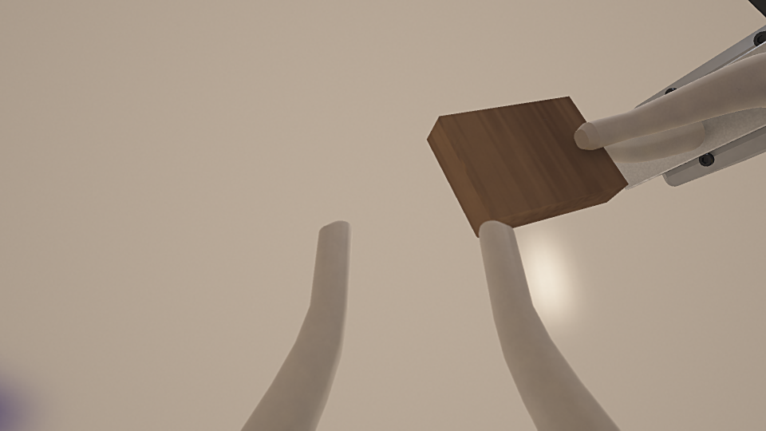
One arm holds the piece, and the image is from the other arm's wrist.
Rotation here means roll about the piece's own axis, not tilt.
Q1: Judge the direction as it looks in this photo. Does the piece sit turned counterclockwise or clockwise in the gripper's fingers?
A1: Counterclockwise
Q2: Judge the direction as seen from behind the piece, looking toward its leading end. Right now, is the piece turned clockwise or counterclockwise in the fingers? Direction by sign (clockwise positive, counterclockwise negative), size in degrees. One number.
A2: 11.9
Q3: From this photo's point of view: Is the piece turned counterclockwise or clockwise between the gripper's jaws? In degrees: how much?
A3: Counterclockwise, 11.9°
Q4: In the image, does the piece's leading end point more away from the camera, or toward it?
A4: Toward
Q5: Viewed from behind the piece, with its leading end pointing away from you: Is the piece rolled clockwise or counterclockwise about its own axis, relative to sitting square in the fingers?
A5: Clockwise
